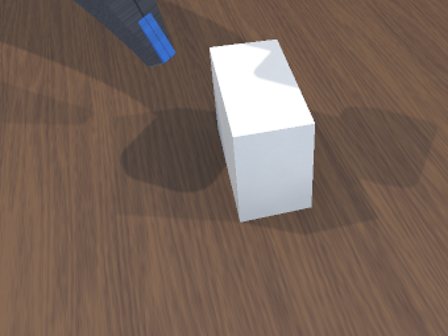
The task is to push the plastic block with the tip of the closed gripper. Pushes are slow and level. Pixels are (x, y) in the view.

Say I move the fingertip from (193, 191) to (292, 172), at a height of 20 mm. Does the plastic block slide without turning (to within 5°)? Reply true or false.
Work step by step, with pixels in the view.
In the view, it goes mostly right.
The center of mass is at (259, 126). Projected to the push's height, it's at (260, 138).
The push's line passes below the center of mass.
Pushing right, below the center of mass, turns it counterclockwise.
Answer: false
